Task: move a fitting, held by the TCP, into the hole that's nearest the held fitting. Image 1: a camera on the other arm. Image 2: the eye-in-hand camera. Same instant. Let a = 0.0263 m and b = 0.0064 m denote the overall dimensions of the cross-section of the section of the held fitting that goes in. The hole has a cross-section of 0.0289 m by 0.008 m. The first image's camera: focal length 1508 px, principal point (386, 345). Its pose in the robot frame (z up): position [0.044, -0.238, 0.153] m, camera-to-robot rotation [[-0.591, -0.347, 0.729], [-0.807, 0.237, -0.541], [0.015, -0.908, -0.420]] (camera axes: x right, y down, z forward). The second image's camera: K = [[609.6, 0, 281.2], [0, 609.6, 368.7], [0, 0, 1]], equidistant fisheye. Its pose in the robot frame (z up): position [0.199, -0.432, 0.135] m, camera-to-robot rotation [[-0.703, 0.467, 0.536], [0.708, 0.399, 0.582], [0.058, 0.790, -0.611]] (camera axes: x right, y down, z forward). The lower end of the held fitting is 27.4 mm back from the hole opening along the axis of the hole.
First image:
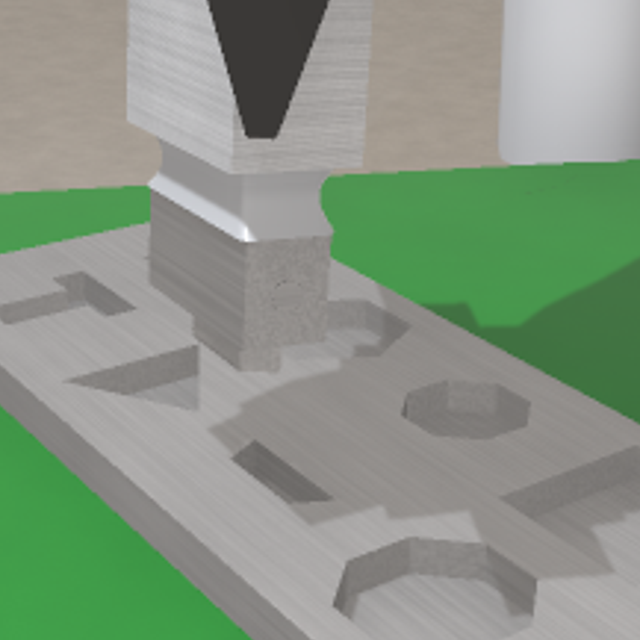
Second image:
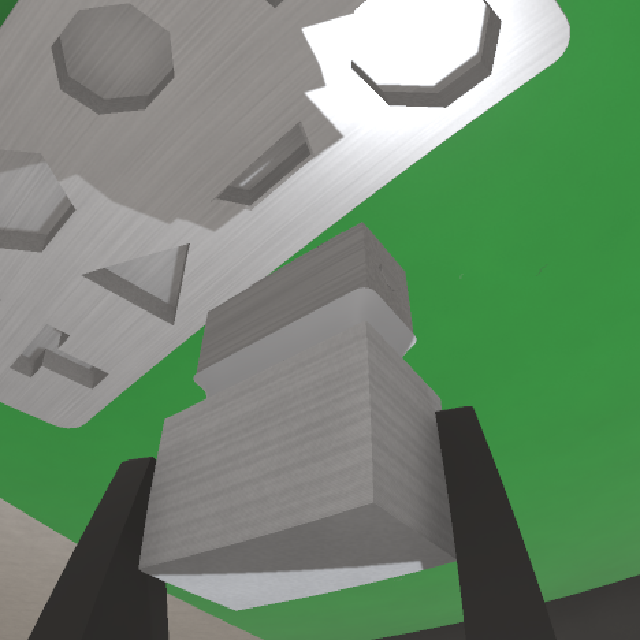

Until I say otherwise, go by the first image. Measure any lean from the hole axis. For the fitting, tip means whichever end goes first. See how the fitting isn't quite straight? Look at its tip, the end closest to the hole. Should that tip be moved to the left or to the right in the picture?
Right

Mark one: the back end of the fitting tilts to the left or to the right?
right

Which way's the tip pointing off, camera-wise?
Toward the camera.

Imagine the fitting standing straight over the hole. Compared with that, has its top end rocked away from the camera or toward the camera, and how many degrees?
Away from the camera, 6 degrees.

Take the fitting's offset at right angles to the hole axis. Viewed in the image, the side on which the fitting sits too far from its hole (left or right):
Left

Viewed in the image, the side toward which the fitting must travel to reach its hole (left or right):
Right

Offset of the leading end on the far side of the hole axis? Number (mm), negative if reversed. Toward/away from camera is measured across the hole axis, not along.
-4.8

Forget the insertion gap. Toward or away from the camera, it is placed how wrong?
Too much toward the camera

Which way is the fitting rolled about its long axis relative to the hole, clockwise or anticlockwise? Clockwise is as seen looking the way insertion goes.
Clockwise

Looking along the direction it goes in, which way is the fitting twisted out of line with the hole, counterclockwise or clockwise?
It's twisted 6° clockwise out of line.

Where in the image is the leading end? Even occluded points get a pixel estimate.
(231, 351)

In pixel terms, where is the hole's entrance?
(277, 471)

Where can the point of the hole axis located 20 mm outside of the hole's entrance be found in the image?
(275, 376)

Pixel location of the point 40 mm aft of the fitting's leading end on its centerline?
(239, 129)

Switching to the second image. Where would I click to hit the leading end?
(303, 268)

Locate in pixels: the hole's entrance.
(267, 173)

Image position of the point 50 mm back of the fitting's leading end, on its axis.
(294, 470)

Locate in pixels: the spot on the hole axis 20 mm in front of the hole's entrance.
(271, 224)

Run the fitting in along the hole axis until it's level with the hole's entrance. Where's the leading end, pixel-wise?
(294, 193)

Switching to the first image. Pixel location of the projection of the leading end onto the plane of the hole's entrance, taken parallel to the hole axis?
(235, 485)
